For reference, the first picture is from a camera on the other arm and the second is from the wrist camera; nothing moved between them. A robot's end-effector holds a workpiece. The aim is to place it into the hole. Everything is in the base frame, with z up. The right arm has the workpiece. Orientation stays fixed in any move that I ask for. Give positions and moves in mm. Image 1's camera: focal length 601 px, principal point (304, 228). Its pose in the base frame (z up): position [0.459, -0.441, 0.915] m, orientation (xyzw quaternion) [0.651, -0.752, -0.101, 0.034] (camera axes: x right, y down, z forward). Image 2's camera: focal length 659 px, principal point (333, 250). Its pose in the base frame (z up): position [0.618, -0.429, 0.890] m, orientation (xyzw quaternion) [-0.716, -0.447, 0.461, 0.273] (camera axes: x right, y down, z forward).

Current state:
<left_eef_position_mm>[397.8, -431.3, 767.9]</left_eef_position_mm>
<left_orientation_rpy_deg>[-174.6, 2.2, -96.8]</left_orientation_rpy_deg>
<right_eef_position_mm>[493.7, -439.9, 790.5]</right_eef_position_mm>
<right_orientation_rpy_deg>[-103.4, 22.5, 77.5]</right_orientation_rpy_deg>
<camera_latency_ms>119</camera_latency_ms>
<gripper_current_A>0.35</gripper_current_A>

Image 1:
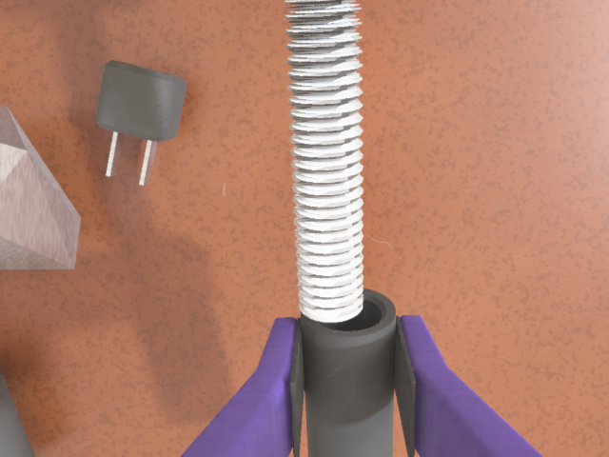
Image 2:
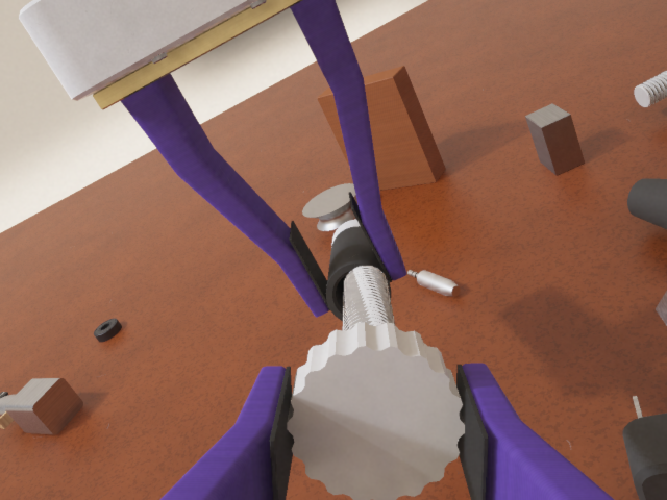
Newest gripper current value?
0.35 A
